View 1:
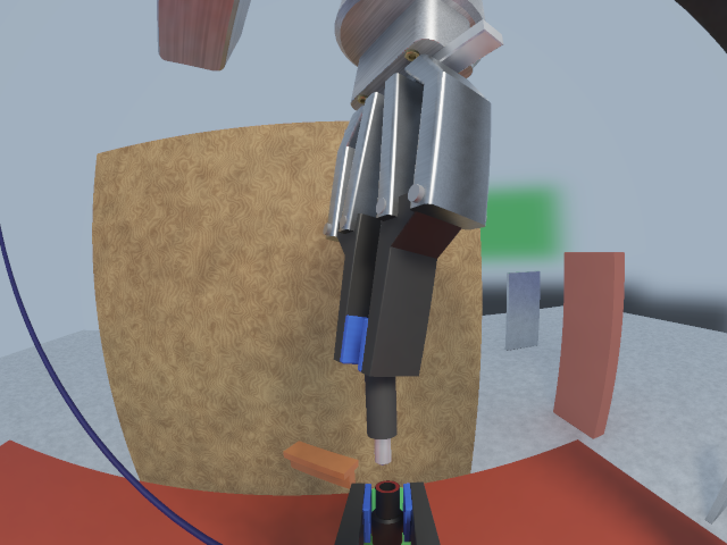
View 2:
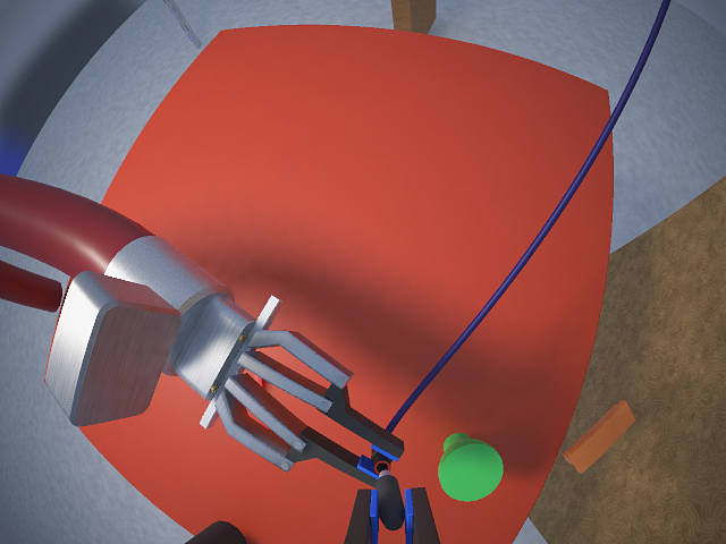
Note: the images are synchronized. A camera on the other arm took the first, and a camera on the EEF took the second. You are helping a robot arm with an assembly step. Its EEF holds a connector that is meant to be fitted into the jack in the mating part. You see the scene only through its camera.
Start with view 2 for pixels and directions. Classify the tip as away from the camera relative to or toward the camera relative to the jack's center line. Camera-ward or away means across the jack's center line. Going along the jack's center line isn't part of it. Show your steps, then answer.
View 2: tip at [385, 474], jack at [382, 467]
View 1: tip at [383, 462], jack at [387, 486]
Let g be the gap along the axis, d the offset away from view 2's camera, and s the offset to the right in view 2
s ≈ 1.3 mm
In view 2 it looks 3.2 mm out along the axis: 0.41 g + 0.91 d - 0.01 s = 3.2
In view 1 it looks 8.5 mm out along the axis: 0.83 g + 0.31 d + 0.46 s = 8.5
Solving: g = 9.9 mm, d = -0.9 mm
Answer: Toward
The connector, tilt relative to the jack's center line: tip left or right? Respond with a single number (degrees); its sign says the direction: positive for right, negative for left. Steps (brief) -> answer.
Tip at [385, 474]
30 mm back along its center line: [390, 505]
If it were straight, that would be at [387, 505]
The difference has a component of 3.4 px right
At about 2.63 px/mm, that's 3.4 / 2.63 = 1.3 mm
Its back end leans asin(1.3 / 30) = 2° that way, so its tip points left
Answer: -2
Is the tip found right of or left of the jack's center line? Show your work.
Tip at [385, 474], jack at [382, 467]
Gap along the axis ≈ 9.8 mm
Pushed straight in, it lands at [384, 466]
Its miss has a component of 2.7 px right
Scale that way ≈ 2.03 px/mm
Offset = 2.7 / 2.03 = 1.3 mm
Answer: Right
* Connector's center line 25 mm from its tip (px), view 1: [380, 394]
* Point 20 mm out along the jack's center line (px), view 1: [387, 437]
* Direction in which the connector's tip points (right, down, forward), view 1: [0.04, 0.99, -0.12]
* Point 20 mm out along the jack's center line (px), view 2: [383, 485]
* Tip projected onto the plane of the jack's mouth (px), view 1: [383, 485]
